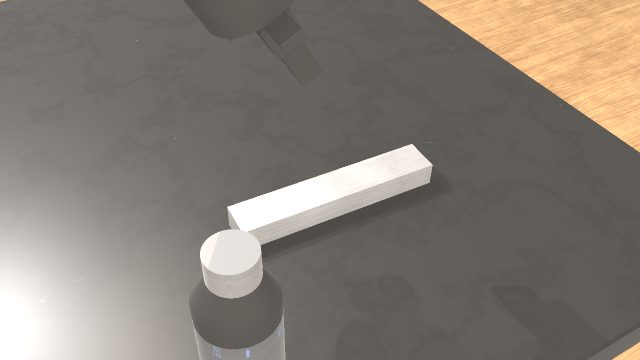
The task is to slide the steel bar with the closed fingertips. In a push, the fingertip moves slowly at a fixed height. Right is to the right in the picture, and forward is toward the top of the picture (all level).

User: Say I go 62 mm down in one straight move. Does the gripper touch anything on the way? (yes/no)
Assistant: no
